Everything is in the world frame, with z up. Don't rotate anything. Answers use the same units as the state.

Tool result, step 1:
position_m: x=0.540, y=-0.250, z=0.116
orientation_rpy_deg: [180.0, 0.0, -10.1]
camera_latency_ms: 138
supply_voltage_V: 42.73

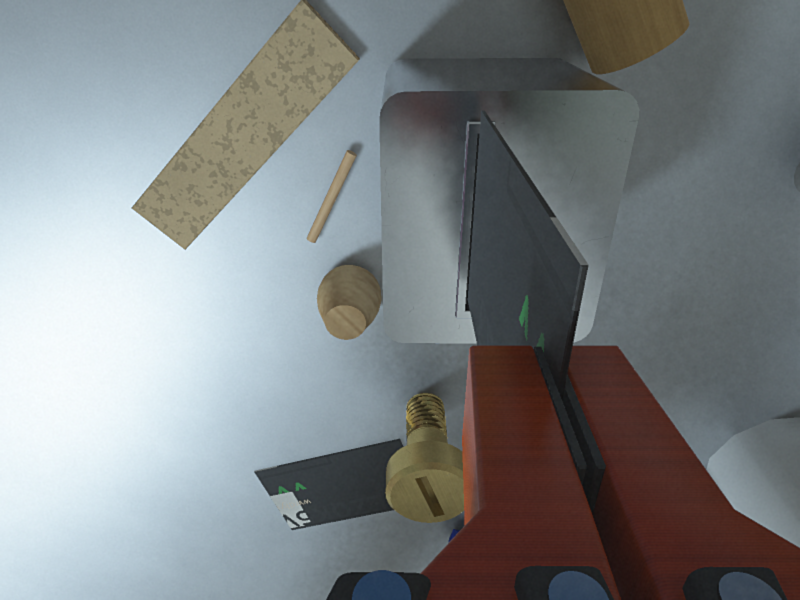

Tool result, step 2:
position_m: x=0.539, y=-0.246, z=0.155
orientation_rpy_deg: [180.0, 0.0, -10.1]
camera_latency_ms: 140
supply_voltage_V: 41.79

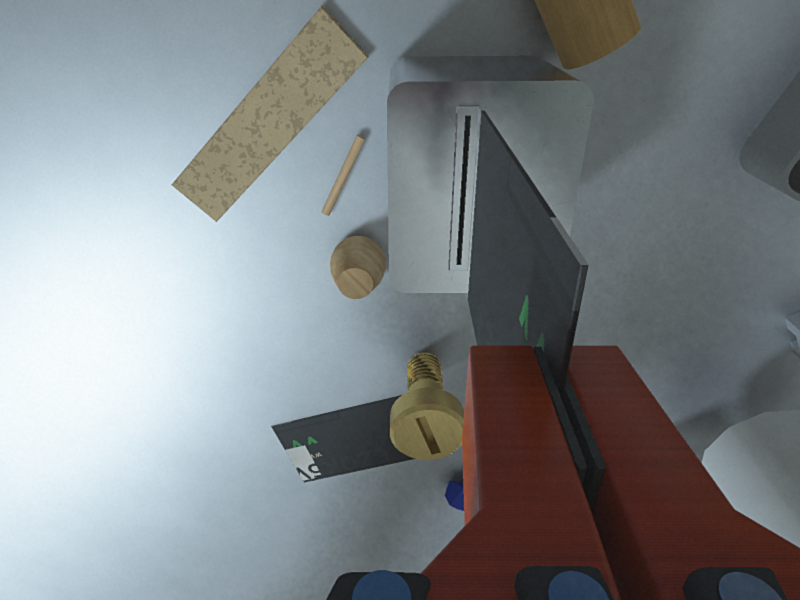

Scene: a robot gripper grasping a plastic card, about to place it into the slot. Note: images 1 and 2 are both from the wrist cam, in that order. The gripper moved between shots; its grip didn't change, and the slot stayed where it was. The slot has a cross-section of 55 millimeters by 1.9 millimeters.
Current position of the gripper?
x=0.539, y=-0.246, z=0.155
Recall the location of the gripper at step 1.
x=0.540, y=-0.250, z=0.116
